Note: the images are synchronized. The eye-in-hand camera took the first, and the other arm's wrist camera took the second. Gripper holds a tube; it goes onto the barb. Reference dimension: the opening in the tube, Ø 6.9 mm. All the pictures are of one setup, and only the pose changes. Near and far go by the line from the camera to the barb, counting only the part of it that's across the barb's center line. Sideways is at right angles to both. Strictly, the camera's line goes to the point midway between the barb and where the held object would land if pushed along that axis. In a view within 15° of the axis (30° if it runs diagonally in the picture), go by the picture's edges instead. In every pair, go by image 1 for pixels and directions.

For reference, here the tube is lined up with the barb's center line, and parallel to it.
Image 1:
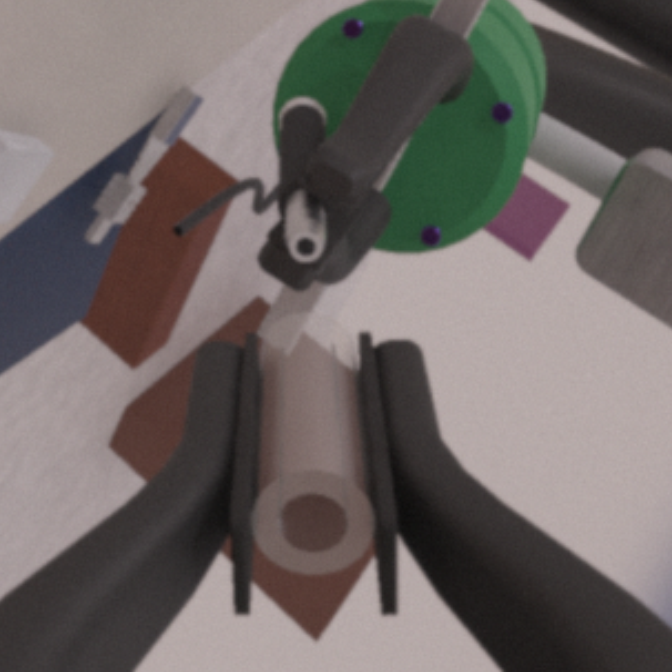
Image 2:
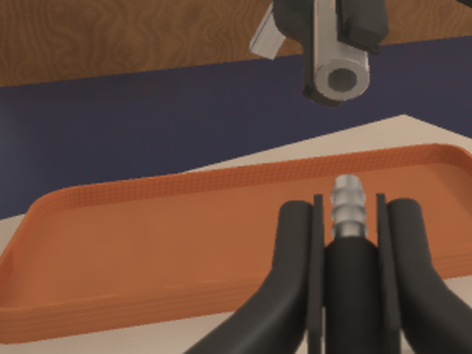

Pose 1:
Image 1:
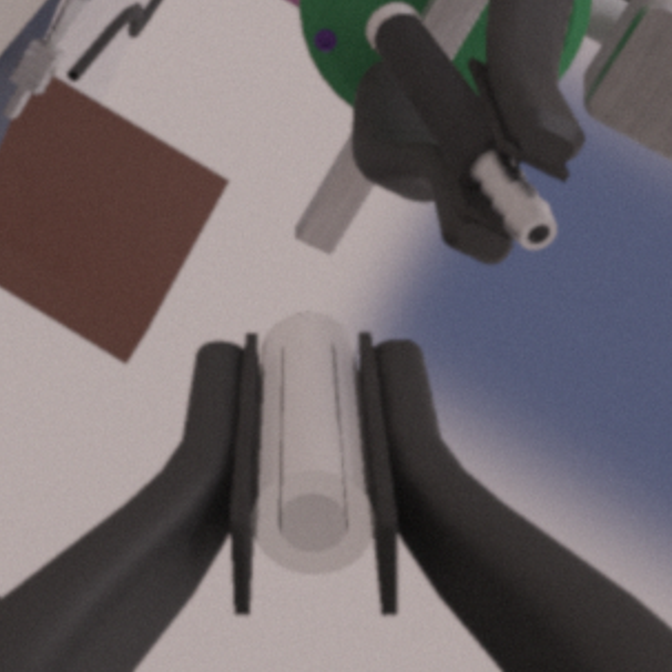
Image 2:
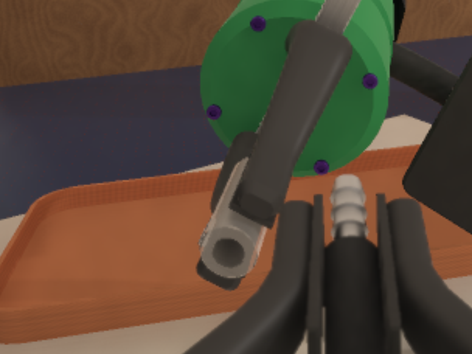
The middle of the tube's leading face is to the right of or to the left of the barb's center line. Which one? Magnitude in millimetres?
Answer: Left, 33.3 mm

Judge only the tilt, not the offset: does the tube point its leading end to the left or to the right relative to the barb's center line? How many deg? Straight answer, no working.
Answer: Right, 7 degrees

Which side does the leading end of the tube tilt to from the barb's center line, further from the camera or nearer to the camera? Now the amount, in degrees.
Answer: Further, 19 degrees

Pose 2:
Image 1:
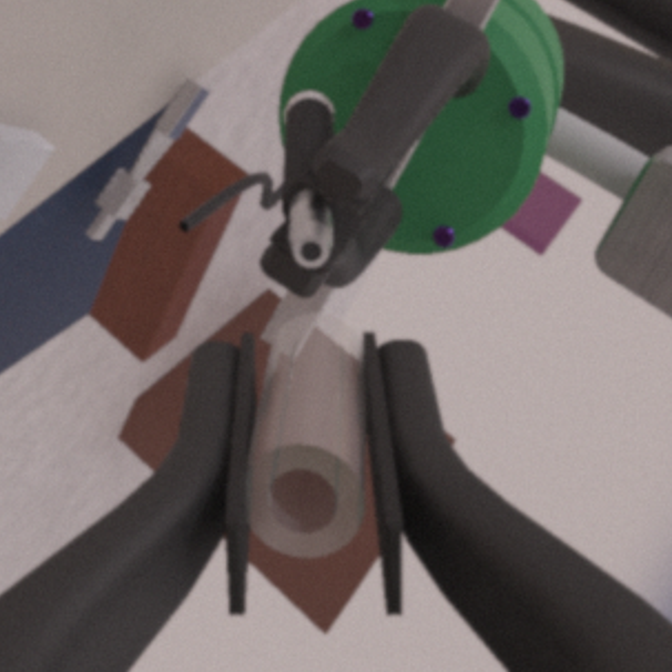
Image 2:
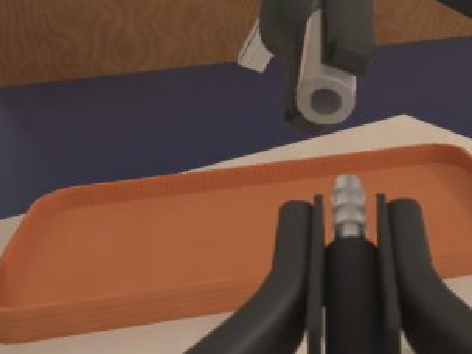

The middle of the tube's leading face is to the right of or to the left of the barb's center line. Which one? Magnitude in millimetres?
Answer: Right, 0.7 mm

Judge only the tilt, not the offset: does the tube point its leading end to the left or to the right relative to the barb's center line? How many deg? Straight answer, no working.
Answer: Right, 4 degrees

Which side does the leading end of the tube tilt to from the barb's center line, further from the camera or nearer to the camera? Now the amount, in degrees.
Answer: Further, 6 degrees

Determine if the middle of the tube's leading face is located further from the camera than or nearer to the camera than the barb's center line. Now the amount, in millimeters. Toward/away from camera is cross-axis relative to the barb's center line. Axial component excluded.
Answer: Further, 4.6 mm

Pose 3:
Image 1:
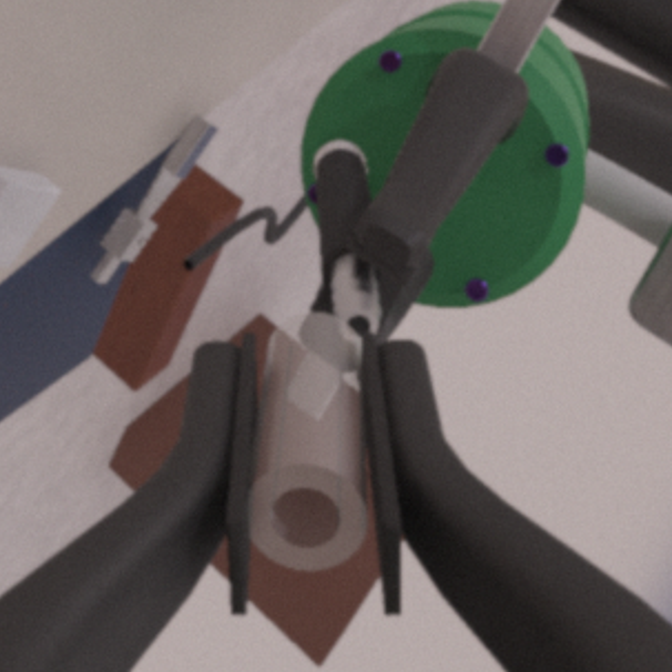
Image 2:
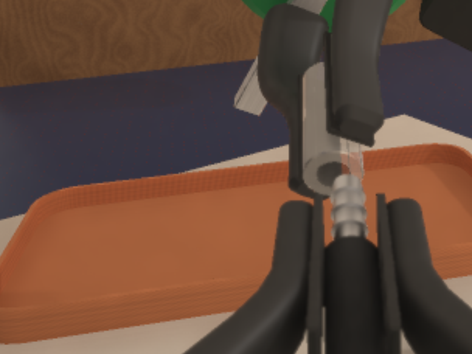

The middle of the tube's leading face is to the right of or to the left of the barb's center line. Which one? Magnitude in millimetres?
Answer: Left, 5.9 mm

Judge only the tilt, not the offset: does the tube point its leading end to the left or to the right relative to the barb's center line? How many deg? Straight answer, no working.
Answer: Right, 3 degrees

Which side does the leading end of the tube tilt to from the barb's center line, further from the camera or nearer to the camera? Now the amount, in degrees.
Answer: Further, 1 degree

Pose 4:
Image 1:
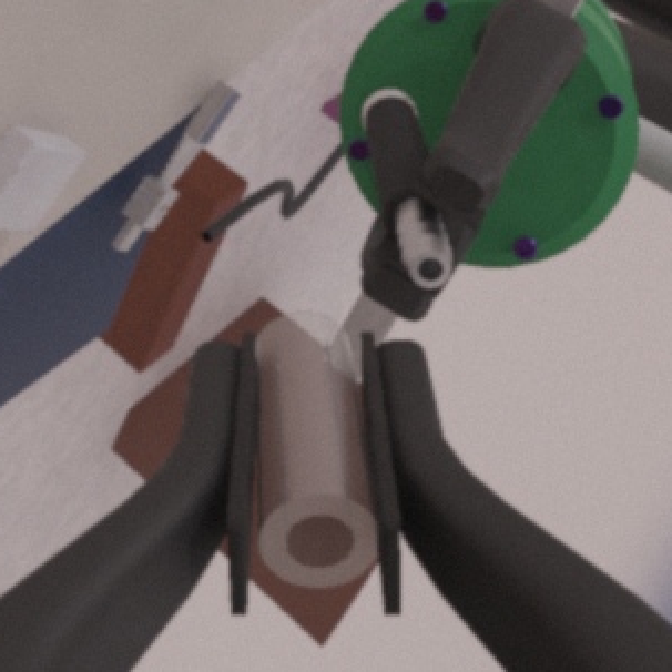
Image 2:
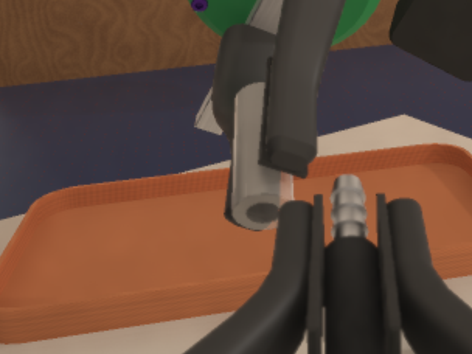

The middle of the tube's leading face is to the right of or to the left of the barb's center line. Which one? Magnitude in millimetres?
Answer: Left, 17.4 mm

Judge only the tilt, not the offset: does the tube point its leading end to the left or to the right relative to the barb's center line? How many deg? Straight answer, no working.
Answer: Left, 2 degrees

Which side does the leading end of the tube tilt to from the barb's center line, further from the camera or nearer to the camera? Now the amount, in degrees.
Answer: Nearer, 6 degrees

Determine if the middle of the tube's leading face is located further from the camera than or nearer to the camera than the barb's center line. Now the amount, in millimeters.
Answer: Further, 8.2 mm

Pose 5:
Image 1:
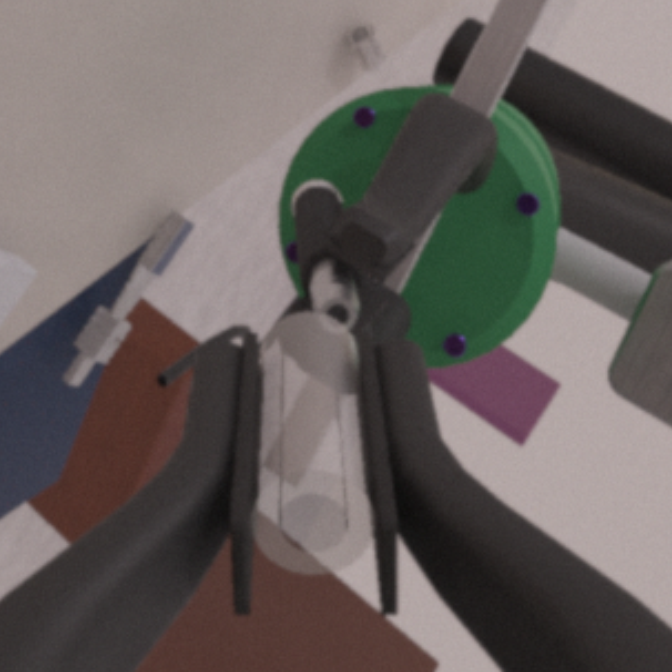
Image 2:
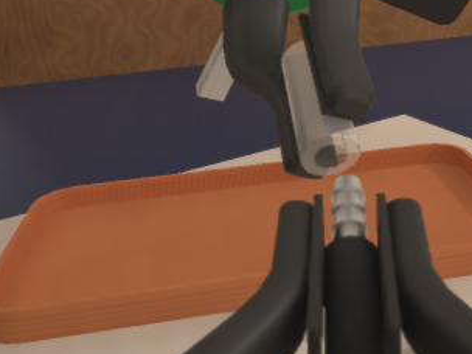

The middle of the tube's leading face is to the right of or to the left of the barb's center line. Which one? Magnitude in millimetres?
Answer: Left, 4.5 mm

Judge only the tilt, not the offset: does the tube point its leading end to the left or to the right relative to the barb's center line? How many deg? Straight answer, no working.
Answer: Right, 3 degrees

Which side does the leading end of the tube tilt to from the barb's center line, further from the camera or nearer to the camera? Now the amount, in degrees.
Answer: Nearer, 10 degrees

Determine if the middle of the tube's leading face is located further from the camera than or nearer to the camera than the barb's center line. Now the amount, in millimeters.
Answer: Further, 0.5 mm
